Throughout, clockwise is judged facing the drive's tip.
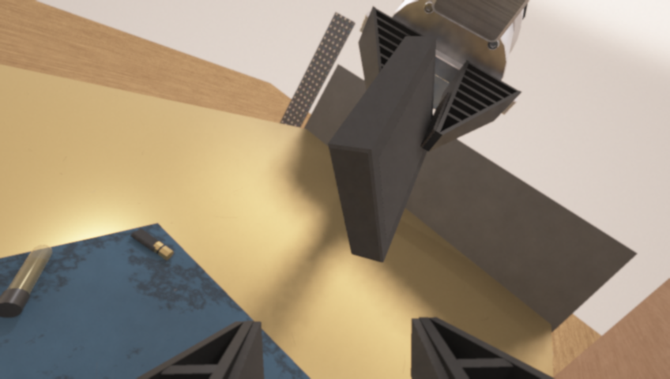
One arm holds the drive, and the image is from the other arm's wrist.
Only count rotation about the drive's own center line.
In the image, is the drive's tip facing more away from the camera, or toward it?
Toward
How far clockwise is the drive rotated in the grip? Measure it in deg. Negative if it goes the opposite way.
-29
